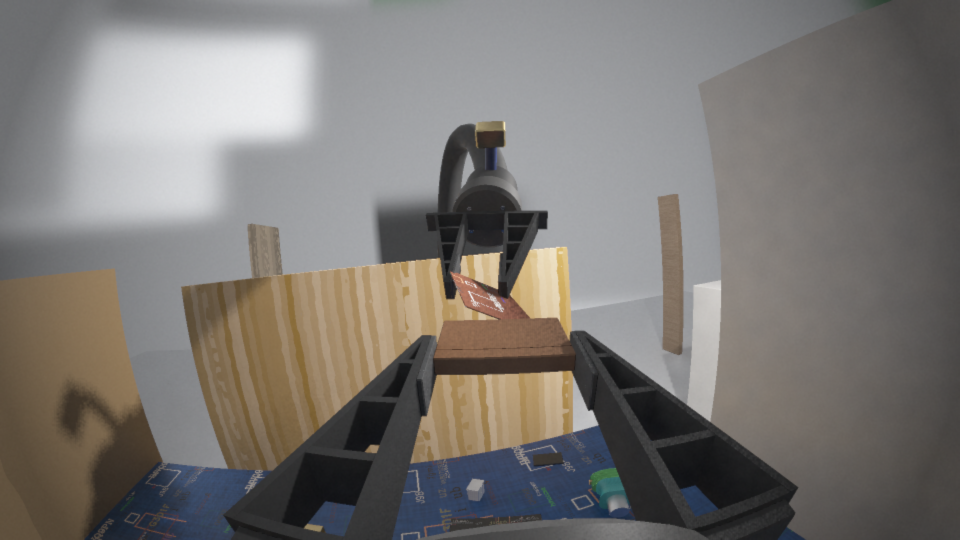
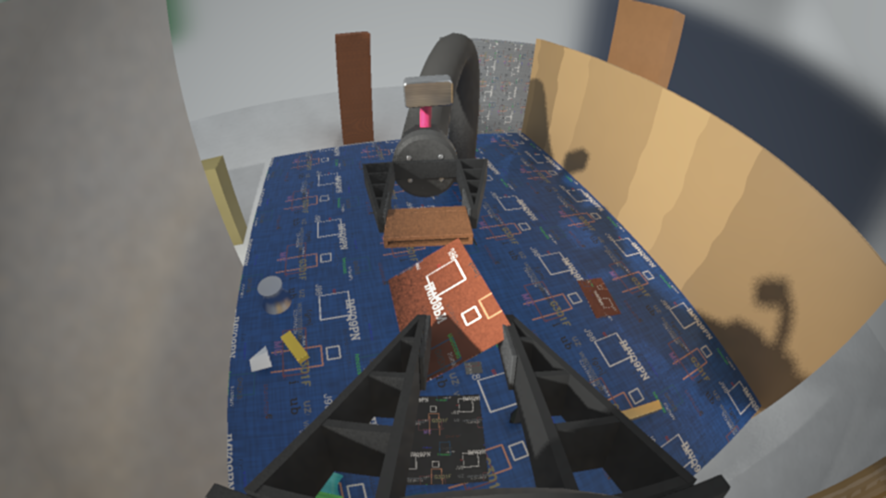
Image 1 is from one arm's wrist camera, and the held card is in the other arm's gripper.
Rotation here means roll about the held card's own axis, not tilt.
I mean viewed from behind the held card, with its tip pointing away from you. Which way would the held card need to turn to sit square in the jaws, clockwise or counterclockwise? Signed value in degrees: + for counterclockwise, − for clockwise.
-27
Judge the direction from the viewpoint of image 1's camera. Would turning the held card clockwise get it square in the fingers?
no
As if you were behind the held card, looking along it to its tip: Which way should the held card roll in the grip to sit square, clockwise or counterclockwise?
clockwise
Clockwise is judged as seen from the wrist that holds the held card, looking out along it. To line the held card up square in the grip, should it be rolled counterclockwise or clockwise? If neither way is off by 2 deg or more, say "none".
clockwise
